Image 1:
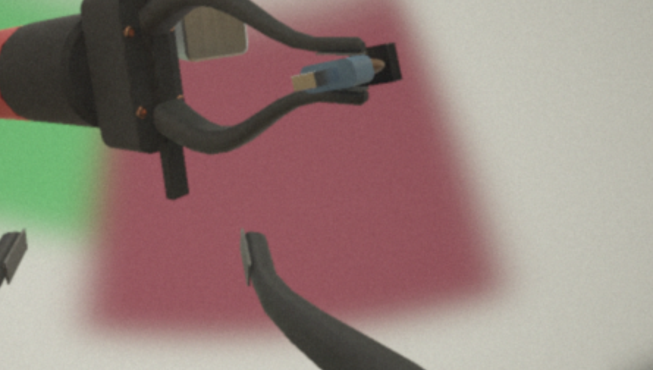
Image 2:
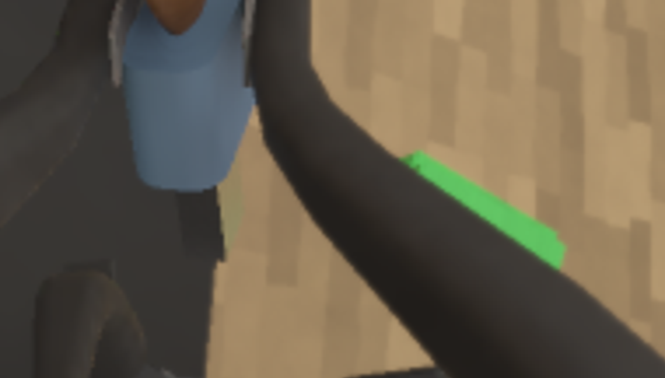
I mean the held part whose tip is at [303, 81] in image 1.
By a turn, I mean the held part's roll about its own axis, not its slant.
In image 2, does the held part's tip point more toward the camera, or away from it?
away
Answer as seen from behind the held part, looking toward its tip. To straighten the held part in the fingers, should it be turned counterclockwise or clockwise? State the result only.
counterclockwise
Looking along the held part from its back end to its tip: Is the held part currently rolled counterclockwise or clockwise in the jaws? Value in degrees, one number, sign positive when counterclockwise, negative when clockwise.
-11
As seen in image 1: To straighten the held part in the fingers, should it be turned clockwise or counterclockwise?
clockwise
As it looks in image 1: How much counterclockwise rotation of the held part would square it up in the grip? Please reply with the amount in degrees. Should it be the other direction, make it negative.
-11
